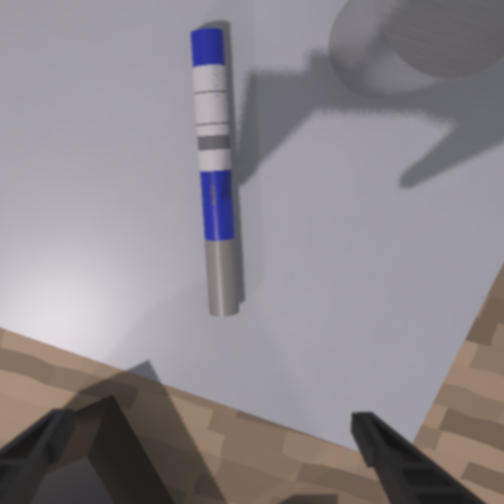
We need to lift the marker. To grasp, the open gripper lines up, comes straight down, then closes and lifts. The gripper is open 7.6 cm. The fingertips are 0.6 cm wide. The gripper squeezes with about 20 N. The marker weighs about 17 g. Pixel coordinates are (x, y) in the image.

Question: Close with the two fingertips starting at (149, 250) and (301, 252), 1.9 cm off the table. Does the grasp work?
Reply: No.
